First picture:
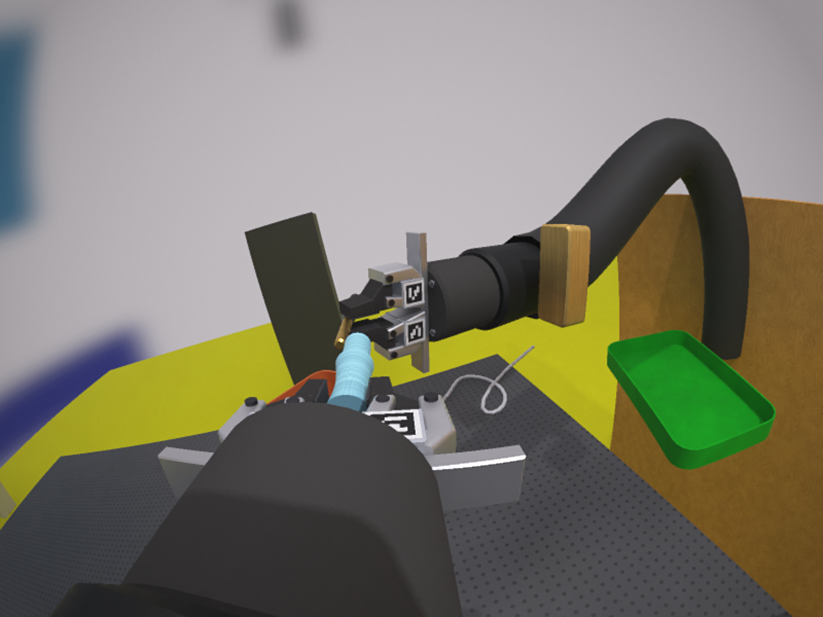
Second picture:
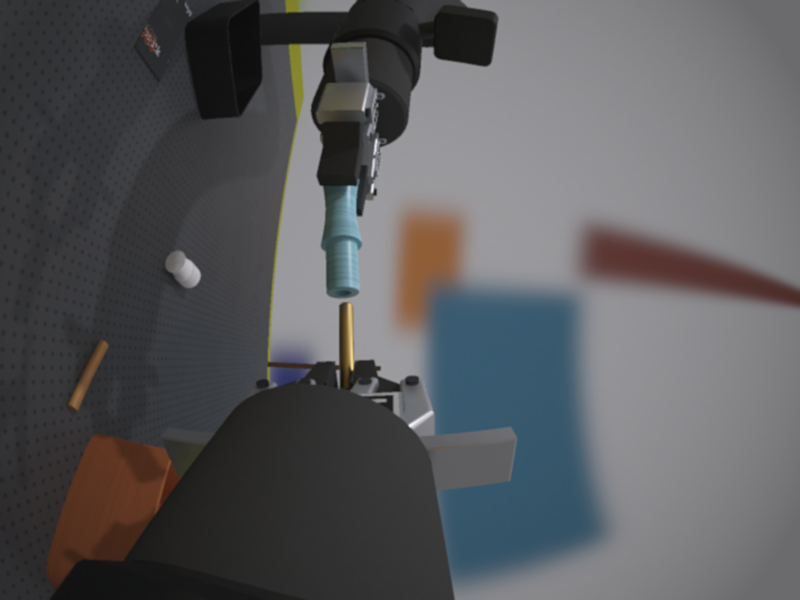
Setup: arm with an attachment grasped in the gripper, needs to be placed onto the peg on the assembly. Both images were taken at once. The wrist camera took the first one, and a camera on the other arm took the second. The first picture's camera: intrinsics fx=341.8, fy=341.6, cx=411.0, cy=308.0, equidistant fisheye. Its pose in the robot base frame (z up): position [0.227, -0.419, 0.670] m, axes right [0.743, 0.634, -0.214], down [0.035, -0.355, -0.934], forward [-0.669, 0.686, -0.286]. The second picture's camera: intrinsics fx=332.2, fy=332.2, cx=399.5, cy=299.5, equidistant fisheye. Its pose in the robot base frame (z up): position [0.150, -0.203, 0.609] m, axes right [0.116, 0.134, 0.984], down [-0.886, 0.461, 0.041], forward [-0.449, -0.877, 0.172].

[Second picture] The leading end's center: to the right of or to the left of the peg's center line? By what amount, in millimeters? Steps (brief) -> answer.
Leading end at (343, 293), peg at (346, 303)
Gap along the axis ≈ 1.1 mm
Pushed straight on, it lands at (343, 295)
Its miss has a component of 2.9 px to the left
Scale that way ≈ 2.4 px/mm
Offset = 2.9 / 2.4 = 1.2 mm
Answer: left, 1.2 mm
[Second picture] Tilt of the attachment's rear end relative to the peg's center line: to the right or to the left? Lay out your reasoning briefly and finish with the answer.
Leading end at (343, 293)
50 mm back along its center line: (340, 192)
If it were straight, that would be at (345, 193)
The difference has a component of 4.9 px to the left
At about 2.13 px/mm, that's 4.9 / 2.13 = 2.3 mm
Its rear end leans asin(2.3 / 50) = 3° that way, so its leading end points to the right
Answer: left
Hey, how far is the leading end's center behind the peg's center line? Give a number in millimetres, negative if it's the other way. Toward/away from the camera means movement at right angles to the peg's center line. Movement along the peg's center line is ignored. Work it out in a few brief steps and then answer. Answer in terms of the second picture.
The second picture: leading end at (343, 293), peg at (346, 303)
The first picture: leading end at (358, 344), peg at (339, 345)
Let g be the gap along the axis, d the offset away from the second picture's camera, and s the offset to the right in the second picture
s ≈ -1.2 mm
In the second picture it looks 4.1 mm out along the axis: 0.95 g - 0.32 d = 4.1
In the first picture it looks 8.8 mm across the axis (right is positive): -0.85 d - 0.53 s = 8.8
Solving: g = 1.1 mm, d = -9.6 mm
Answer: -9.6
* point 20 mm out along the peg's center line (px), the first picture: (334, 362)
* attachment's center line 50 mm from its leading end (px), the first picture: (349, 402)
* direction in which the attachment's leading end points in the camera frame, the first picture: [-0.07, -0.36, 0.93]
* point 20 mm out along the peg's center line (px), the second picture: (346, 261)
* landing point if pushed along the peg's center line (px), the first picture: (358, 343)
